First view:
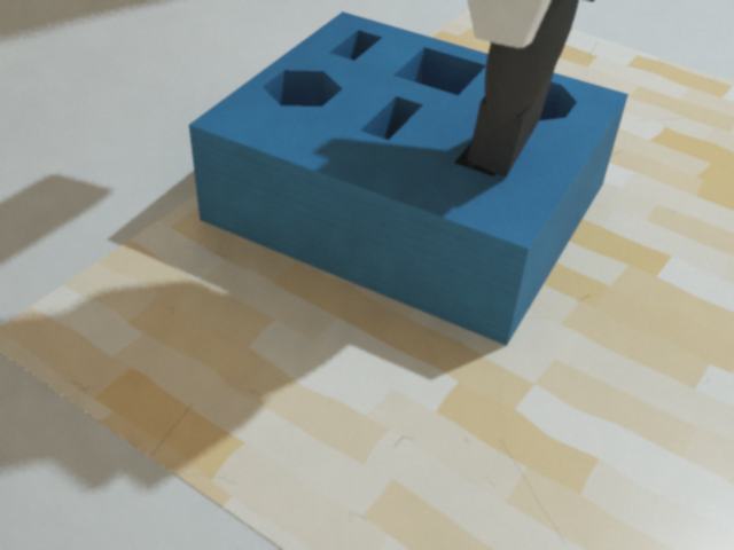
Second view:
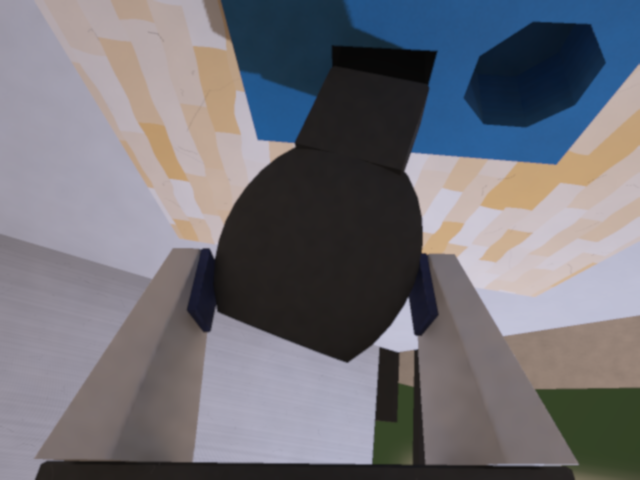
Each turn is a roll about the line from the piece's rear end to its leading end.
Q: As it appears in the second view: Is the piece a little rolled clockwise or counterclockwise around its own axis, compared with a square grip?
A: counterclockwise
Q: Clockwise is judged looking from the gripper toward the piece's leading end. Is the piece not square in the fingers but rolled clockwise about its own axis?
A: no
